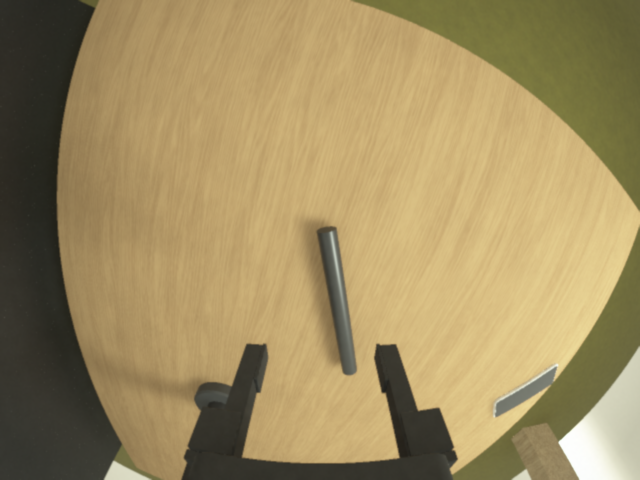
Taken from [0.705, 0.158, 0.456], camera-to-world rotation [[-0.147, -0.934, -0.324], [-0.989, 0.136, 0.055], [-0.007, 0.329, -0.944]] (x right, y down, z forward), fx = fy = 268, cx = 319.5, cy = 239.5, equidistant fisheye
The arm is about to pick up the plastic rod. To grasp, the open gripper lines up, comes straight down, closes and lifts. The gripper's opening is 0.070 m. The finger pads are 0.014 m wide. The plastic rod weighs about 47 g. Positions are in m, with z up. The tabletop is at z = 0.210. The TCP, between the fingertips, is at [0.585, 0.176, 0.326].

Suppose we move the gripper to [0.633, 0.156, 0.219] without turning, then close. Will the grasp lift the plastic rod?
Yes.

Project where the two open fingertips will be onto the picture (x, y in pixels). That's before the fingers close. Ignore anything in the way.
[297, 228] and [372, 228]

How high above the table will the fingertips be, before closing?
0.009 m

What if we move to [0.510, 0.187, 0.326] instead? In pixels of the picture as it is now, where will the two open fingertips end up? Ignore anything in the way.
[279, 413] and [364, 413]

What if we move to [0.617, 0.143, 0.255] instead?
[313, 257] and [397, 257]

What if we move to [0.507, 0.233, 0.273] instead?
[242, 373] and [311, 376]

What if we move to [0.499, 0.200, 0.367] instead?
[260, 460] and [352, 463]

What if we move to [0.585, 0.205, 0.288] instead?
[241, 320] and [330, 322]

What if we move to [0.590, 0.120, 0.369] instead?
[360, 389] and [482, 373]

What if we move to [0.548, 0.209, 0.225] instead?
[262, 313] and [328, 314]

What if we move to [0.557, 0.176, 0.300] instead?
[282, 353] and [370, 353]
